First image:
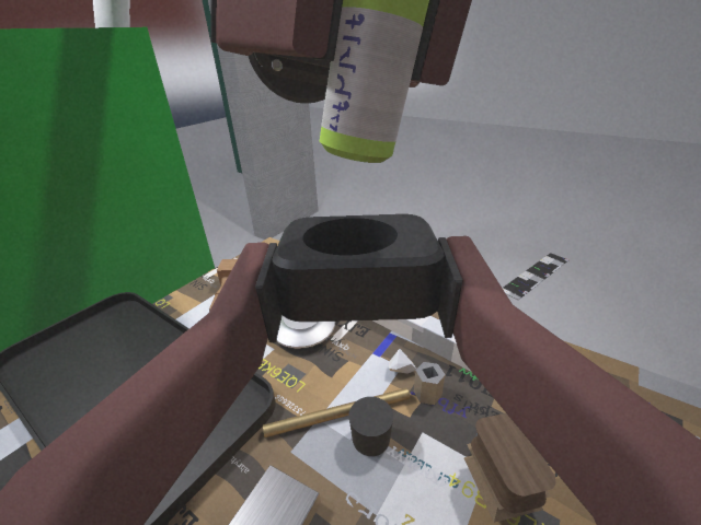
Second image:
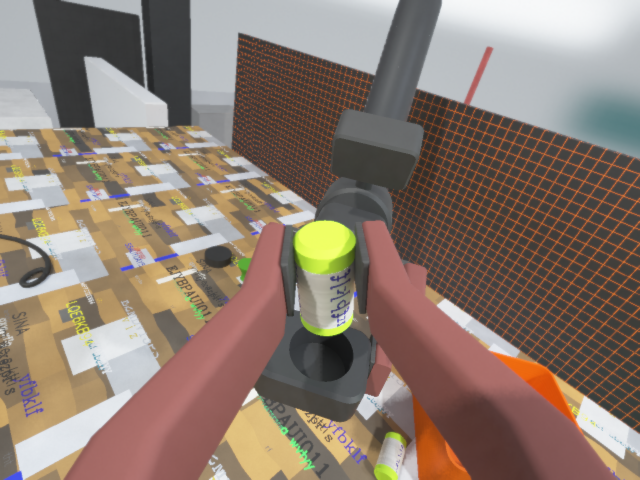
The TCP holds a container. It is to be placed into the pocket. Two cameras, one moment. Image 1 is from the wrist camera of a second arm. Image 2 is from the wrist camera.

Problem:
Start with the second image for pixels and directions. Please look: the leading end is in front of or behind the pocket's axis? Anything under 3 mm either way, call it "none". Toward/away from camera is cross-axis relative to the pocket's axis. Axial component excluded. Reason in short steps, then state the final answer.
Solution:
The second image: leading end at [326, 317], pocket at [321, 350]
The first image: leading end at [354, 155], pocket at [350, 234]
Let g be the gap along the axis, d the offset away from the second image's camera, and s the offset to the right in the second image
s ≈ -2.1 mm
In the second image it looks 11.9 mm out along the axis: 0.57 g + 0.82 d + 0.01 s = 11.9
In the first image it looks 21.6 mm out along the axis: 0.92 g - 0.39 d + 0.02 s = 21.6
Solving: g = 22.9 mm, d = -1.4 mm
=> none

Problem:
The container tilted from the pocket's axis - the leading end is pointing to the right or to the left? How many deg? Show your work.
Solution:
Leading end at [326, 317]
30 mm back along its center line: [324, 257]
If it were straight, that would be at [344, 261]
The difference has a component of 20.0 px to the left
At about 3.01 px/mm, that's 20.0 / 3.01 = 6.6 mm
Its rear end leans asin(6.6 / 30) = 13° that way, so its leading end points to the right
=> right, 13°

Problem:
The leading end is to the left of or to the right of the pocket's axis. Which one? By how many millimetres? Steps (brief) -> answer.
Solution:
Leading end at [326, 317], pocket at [321, 350]
Gap along the axis ≈ 23.0 mm
Pushed straight in, it lands at [316, 351]
Its miss has a component of 4.9 px to the left
Scale that way ≈ 2.33 px/mm
Offset = 4.9 / 2.33 = 2.1 mm
=> left, 2.1 mm

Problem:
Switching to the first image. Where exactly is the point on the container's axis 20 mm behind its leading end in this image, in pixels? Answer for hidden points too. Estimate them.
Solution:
[370, 74]

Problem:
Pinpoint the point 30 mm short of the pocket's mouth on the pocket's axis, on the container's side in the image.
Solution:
[345, 128]

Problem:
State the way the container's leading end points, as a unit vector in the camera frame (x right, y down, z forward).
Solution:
[-0.19, 0.88, 0.44]

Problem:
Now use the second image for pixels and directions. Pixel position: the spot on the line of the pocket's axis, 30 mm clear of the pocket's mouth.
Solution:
[336, 305]

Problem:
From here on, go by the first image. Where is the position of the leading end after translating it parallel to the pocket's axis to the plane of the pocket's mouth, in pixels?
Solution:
[357, 232]
